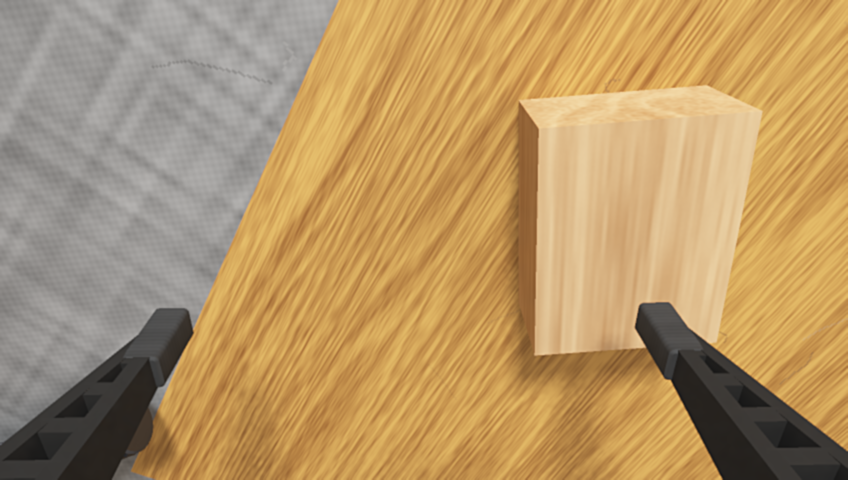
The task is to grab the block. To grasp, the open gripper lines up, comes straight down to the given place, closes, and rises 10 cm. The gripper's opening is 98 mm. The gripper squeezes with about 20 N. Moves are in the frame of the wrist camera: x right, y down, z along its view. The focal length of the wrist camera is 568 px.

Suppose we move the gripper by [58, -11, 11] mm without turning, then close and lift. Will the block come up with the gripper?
No

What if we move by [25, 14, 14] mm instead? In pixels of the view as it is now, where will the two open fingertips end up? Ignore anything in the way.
[318, 372] and [716, 366]

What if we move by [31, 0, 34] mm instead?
[352, 303] and [700, 299]

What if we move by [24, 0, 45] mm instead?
[332, 299] and [657, 295]

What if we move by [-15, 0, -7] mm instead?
[106, 326] and [578, 320]
